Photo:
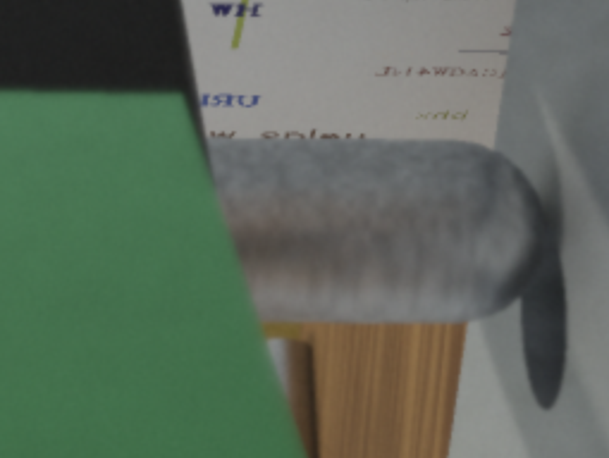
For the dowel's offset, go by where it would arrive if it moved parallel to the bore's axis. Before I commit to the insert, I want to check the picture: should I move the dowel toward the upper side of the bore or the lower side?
Move it toward the lower side in the picture.
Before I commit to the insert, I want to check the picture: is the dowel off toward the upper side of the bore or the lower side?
It's off toward the upper side in the picture.
